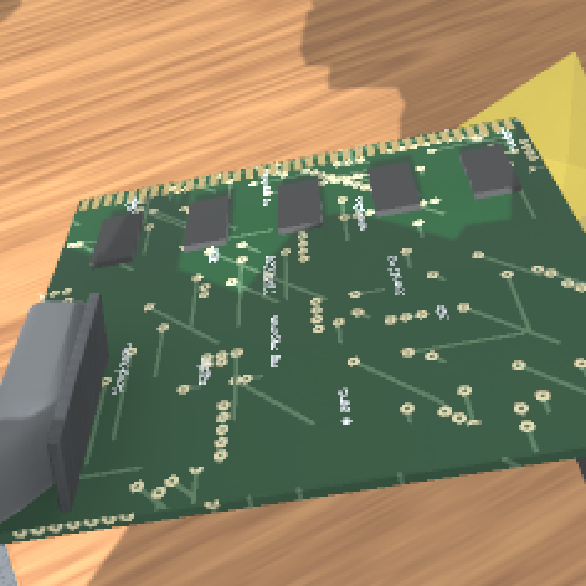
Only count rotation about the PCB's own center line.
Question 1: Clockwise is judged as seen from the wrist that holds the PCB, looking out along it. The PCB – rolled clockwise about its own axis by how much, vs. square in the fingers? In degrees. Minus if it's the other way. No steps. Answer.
-11
